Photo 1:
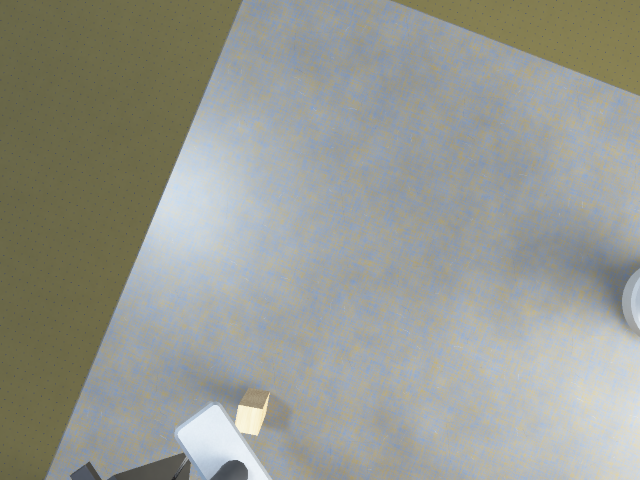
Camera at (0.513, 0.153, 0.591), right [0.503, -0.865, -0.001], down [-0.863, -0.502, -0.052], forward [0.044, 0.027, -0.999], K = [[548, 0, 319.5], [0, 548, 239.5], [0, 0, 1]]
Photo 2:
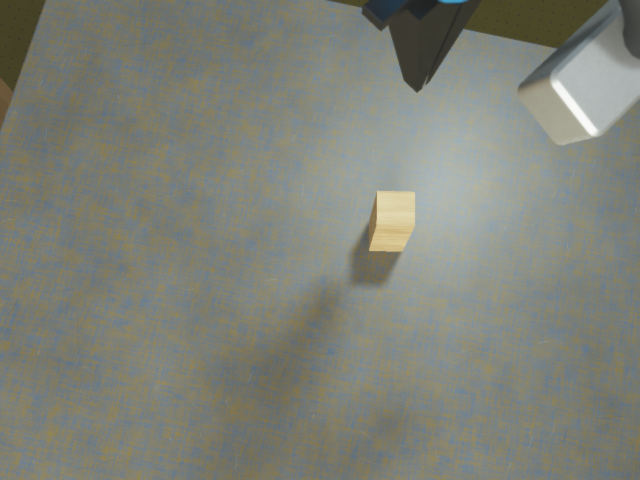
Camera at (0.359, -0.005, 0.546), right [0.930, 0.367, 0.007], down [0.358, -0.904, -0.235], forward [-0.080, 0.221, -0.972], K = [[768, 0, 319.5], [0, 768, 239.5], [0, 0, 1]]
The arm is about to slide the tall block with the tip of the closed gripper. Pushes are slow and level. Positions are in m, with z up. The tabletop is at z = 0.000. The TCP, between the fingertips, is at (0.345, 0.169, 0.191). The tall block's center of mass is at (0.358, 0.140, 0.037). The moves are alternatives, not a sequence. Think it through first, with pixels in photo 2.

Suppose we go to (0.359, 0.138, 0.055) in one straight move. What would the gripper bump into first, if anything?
Path of the gripper's tip: (416, 82) to (394, 219)
Height above the table: 0.191 m to 0.055 m
After 0.123 m, a finger hits the tall block at (401, 210).
Answer: The tall block

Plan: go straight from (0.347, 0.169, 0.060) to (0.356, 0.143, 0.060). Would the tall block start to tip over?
Center of mass: (390, 223)
Path: (393, 169) to (393, 209)
The push is 0.060 m up, and the edge of the base is 0.011 m past the center of mass.
Tipping takes table friction over about 0.2, and most tables have more.
Answer: Yes.

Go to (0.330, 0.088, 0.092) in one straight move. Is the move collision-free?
Path of the gripper's tip: (416, 82) to (326, 260)
Height above the table: 0.191 m to 0.092 m
Nothing is in the way.
Answer: Yes.

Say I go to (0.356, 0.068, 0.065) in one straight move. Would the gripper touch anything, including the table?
Path of the gripper's tip: (416, 82) to (351, 312)
Height above the table: 0.191 m to 0.065 m
Nothing is in the way.
Answer: No

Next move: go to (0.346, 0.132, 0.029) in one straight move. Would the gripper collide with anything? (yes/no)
Path of the gripper's tip: (416, 82) to (369, 230)
Height above the table: 0.191 m to 0.029 m
After 0.121 m, a finger hits the tall block at (384, 203).
Answer: yes
